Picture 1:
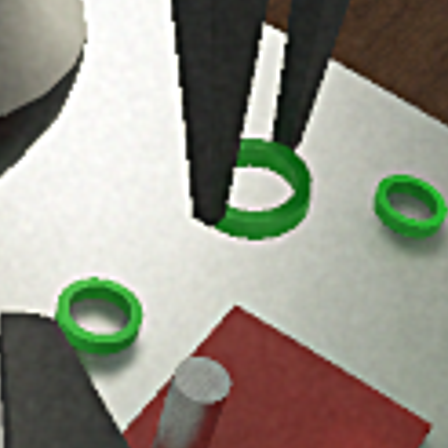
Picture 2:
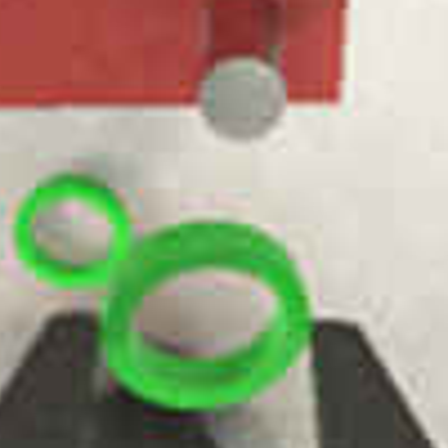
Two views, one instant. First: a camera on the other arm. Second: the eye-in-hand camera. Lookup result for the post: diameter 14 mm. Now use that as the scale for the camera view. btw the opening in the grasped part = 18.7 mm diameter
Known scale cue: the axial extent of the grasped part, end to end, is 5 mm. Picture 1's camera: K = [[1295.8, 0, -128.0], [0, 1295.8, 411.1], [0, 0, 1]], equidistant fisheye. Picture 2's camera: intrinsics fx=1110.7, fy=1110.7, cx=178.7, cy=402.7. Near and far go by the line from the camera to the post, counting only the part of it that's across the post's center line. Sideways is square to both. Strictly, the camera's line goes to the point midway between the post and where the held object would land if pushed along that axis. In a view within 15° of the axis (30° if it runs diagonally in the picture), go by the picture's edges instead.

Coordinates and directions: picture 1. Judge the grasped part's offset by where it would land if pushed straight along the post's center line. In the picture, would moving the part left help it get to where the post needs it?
No
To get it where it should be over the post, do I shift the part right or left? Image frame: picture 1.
right
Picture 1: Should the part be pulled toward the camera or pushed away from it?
pulled
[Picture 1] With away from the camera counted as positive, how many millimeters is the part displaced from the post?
5.9 mm
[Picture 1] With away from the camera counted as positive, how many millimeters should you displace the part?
-5.9 mm
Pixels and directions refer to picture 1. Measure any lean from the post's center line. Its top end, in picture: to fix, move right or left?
right
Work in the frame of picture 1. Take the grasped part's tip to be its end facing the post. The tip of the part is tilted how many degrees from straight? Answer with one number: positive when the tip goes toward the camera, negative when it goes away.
-5°
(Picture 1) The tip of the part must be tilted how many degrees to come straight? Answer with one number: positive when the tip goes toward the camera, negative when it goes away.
+5°
